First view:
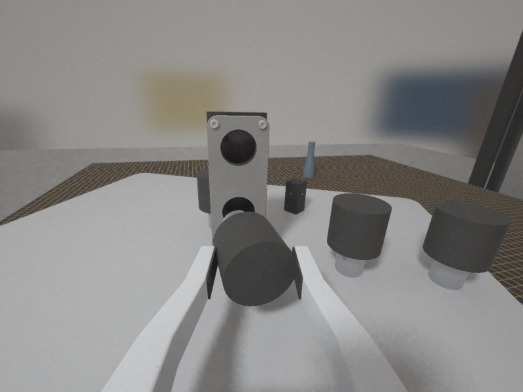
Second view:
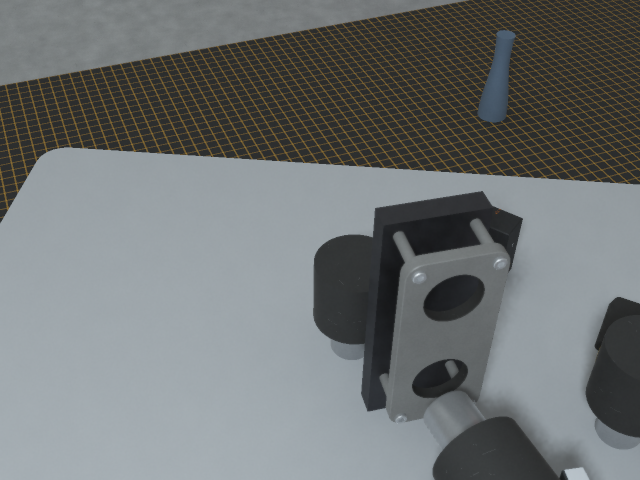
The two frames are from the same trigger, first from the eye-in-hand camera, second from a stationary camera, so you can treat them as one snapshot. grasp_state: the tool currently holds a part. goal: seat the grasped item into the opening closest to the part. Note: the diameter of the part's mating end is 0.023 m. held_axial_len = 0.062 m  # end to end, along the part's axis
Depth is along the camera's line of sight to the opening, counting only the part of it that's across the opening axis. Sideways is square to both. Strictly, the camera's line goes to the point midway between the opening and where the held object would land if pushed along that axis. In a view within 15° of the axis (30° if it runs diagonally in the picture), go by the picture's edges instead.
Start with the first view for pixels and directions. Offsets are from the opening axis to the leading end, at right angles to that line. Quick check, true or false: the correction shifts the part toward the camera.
True
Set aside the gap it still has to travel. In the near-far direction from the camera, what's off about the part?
It's too far from the camera.
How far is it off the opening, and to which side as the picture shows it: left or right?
2.7 mm to the left
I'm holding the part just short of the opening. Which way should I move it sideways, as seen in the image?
Right.
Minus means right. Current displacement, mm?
2.7 mm
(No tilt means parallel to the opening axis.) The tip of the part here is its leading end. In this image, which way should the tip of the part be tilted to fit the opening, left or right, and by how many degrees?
Right, 10.5 degrees
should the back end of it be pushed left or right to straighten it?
left
